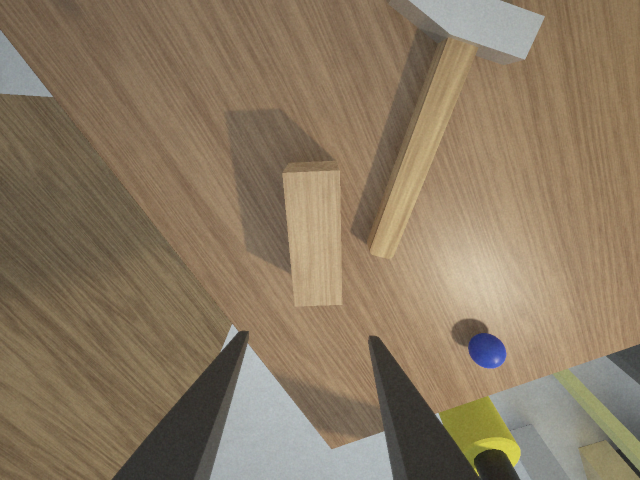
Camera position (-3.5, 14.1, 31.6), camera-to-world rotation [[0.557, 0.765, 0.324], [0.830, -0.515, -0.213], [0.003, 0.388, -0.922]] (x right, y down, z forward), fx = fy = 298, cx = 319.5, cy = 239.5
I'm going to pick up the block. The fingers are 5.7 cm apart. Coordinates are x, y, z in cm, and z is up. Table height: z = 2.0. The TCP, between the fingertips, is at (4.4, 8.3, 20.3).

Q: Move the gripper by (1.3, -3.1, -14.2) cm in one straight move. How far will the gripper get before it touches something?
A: About 13.3 cm

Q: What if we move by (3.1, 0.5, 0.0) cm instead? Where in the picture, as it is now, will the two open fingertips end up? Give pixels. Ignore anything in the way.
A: (295, 369) and (407, 373)

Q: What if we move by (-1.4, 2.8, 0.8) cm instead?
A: (275, 294) and (411, 300)

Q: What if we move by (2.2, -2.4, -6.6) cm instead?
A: (261, 307) and (340, 310)

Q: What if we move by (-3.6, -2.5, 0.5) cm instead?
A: (148, 312) and (279, 317)
